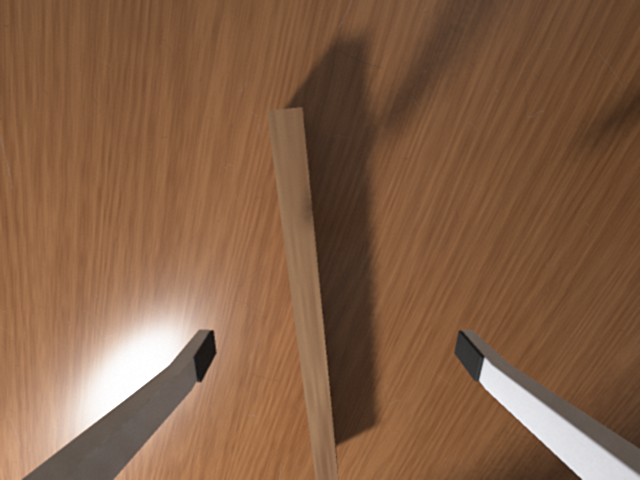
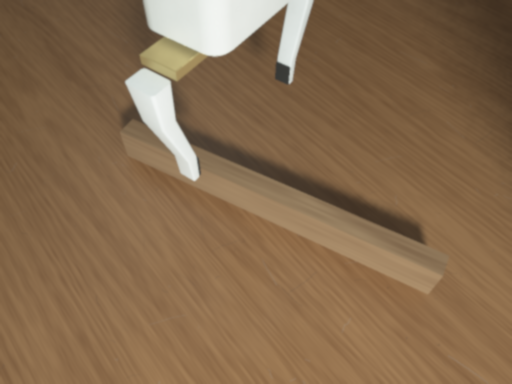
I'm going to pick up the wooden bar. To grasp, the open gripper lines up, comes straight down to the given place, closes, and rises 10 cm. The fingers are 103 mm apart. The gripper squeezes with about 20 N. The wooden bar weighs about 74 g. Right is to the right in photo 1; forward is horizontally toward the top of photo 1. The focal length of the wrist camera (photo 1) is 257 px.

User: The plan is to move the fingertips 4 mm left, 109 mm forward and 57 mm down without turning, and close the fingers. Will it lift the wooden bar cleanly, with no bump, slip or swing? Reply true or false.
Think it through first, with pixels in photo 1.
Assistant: Open fingertips: (224, 89) and (422, 93)
Their height above the table: 11 mm
Way in: clear.
Between the pads: nothing. They close 5 mm to the side of it.
Answer: false

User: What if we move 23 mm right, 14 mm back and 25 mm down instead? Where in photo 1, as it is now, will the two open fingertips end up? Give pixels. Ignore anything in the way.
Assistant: (279, 332) and (470, 333)

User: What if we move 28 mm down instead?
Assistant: (235, 306) and (428, 306)
